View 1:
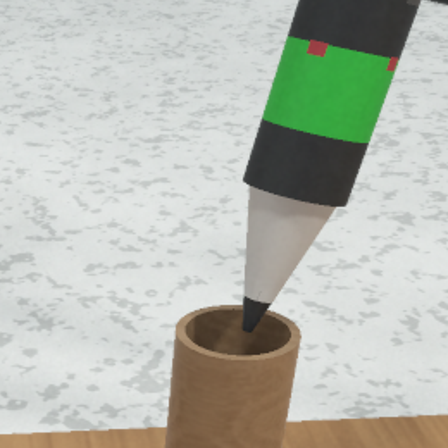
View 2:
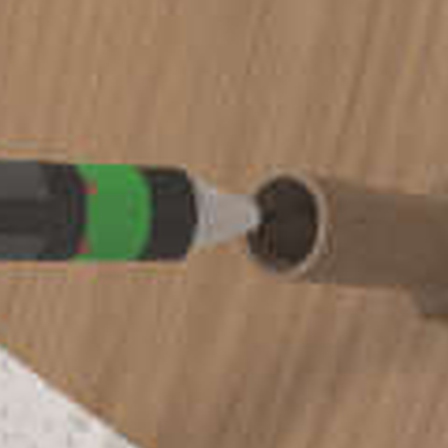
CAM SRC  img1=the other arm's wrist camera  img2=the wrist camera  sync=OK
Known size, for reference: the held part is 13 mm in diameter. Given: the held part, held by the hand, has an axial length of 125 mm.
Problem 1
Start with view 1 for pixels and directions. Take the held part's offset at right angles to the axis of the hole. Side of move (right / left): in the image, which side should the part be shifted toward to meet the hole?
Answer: Left
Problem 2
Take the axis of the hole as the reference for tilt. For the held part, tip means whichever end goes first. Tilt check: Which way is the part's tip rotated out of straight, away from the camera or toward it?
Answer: The tip is rotated 12° toward the camera.
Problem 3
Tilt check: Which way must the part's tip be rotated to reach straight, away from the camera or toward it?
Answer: The tip must be rotated 12° away from the camera.
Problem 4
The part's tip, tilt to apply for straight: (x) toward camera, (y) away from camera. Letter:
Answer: y
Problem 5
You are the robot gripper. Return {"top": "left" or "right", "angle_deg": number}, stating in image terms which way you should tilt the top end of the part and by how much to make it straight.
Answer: {"top": "left", "angle_deg": 11}
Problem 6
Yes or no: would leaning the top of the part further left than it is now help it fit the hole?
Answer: yes
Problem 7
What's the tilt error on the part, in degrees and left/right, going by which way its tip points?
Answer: 11° left
